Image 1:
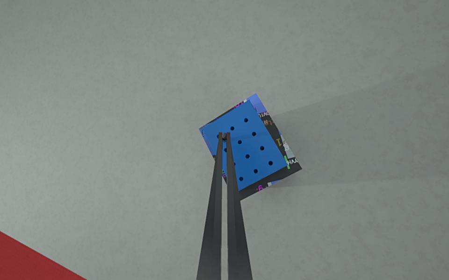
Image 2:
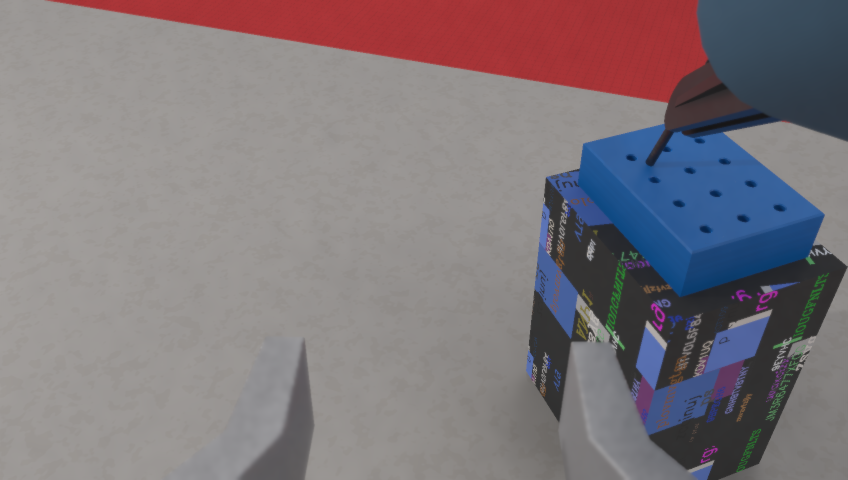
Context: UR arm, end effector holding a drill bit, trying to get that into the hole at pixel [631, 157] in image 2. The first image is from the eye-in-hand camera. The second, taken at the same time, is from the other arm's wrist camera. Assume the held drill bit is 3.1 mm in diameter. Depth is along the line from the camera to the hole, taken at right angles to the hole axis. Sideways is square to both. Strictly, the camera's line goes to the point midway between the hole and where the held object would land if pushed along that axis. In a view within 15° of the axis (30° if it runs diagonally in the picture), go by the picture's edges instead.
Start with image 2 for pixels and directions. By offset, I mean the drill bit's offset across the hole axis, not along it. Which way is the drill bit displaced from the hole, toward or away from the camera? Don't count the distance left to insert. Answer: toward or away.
toward

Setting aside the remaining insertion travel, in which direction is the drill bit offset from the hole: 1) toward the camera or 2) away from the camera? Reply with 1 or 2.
1

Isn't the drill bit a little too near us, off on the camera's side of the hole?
Yes

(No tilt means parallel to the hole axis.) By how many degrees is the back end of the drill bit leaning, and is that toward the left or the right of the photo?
17°, toward the right.

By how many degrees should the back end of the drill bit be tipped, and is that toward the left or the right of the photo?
17°, toward the left.

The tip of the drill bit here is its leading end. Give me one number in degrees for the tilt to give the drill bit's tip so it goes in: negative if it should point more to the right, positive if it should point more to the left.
-17°

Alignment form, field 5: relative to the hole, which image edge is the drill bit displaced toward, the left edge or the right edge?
Right edge

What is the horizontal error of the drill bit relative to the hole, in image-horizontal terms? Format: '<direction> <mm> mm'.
right 6 mm
